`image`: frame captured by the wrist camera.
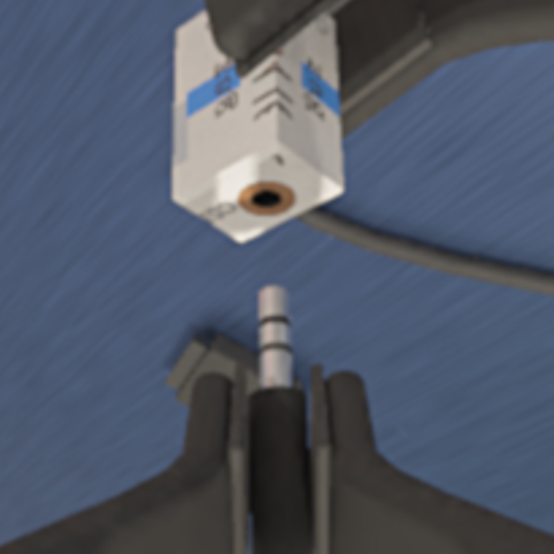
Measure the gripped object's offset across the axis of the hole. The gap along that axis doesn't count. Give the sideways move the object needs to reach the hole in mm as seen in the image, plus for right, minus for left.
-0.7 mm

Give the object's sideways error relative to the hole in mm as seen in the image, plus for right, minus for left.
+0.7 mm

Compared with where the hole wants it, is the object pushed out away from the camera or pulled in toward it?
Pushed out

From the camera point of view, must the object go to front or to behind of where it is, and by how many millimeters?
To front, 2.1 mm

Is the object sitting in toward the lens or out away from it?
out
